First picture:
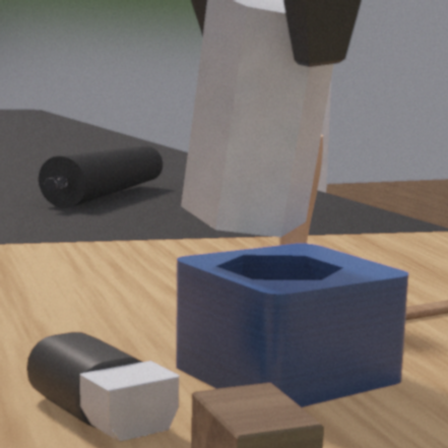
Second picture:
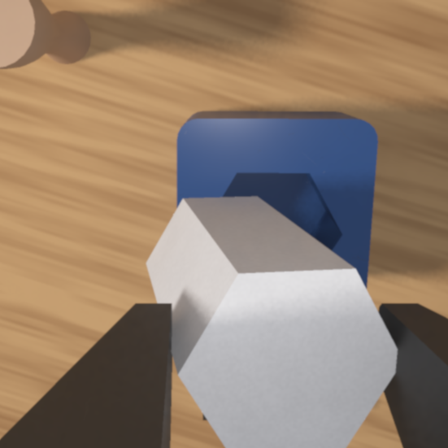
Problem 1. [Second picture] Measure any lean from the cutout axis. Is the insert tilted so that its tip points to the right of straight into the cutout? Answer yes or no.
no

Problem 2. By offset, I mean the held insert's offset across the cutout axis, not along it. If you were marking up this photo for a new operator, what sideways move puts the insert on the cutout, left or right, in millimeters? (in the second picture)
Right, 14.4 mm

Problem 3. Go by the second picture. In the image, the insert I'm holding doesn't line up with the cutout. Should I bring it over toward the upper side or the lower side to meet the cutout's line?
upper

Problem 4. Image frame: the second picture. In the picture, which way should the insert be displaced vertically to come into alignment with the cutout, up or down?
Up
